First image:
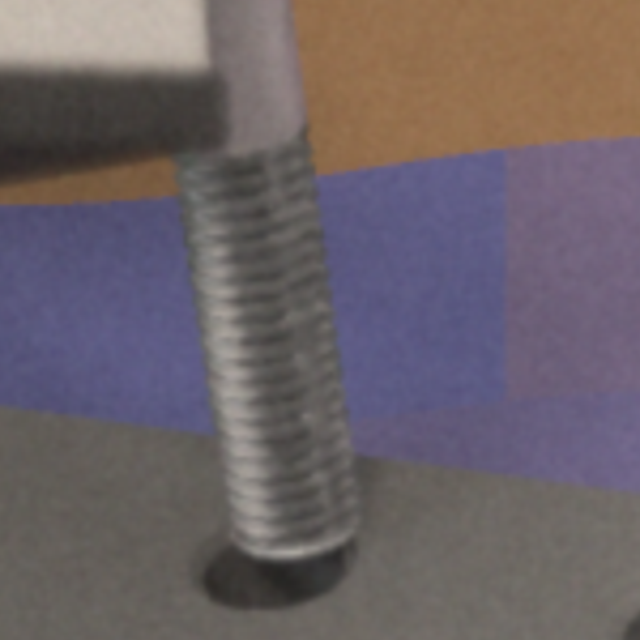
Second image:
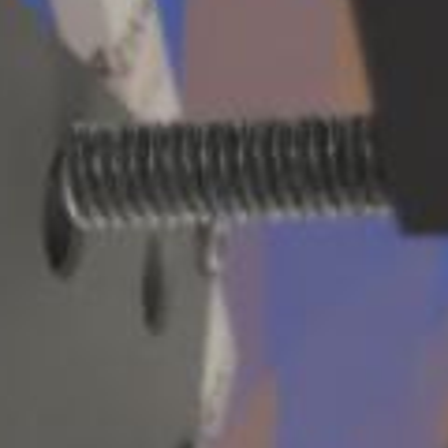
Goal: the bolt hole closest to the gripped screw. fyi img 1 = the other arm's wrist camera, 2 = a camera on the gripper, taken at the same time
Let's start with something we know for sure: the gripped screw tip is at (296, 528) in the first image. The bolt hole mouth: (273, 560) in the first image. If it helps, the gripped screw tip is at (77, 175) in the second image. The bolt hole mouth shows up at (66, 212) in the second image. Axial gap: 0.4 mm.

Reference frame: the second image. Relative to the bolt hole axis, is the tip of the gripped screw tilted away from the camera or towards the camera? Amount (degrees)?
away, 1°
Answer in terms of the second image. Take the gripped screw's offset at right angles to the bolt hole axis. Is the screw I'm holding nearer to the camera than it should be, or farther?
It's farther than it should be.
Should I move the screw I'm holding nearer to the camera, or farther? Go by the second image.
I should move it nearer.
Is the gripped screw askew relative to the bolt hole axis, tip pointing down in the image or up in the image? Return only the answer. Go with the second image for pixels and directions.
down
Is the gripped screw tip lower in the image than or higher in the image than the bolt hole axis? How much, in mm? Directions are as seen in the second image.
higher, 2.7 mm
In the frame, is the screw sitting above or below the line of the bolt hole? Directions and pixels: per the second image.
Above
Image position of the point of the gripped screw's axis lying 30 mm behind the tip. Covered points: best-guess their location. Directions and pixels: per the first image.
(227, 53)
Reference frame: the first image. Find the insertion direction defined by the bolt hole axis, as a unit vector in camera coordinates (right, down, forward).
[0.14, 0.85, 0.51]
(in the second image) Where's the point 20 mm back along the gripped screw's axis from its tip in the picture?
(349, 163)
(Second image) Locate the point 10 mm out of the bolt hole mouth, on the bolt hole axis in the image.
(202, 217)
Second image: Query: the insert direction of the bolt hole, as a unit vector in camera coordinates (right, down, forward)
[-1.00, -0.03, 0.09]
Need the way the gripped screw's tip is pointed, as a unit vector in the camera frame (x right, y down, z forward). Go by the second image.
[-0.99, 0.04, 0.11]
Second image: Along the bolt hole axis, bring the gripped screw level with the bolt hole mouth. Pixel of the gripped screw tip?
(71, 175)
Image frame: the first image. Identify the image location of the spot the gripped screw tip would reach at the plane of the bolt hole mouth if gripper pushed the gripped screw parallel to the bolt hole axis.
(297, 534)
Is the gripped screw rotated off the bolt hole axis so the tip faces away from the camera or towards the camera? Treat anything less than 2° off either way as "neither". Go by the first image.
towards
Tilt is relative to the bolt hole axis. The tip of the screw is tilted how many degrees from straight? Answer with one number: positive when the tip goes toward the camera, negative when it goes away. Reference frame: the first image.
+4°
